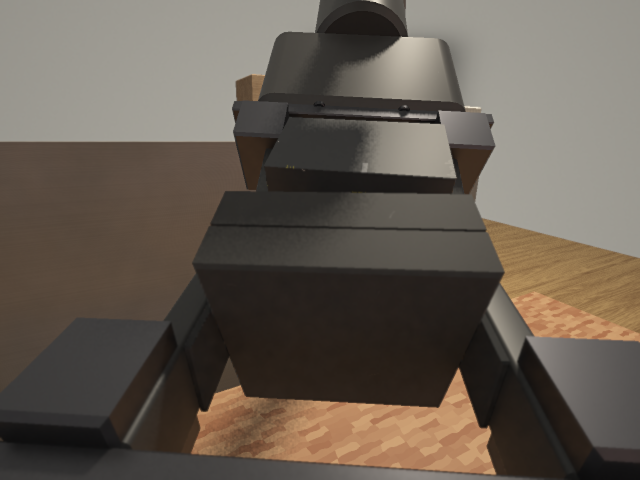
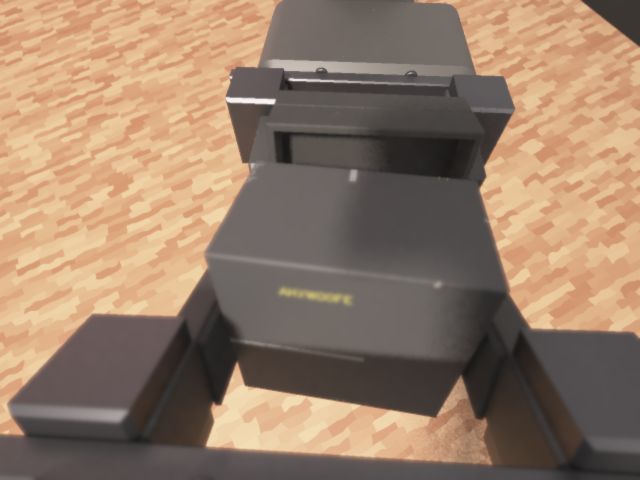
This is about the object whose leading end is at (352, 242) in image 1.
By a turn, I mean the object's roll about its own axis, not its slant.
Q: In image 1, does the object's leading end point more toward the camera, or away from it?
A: Toward

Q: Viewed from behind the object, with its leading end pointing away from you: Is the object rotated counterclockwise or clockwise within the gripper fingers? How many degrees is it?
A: 3° clockwise
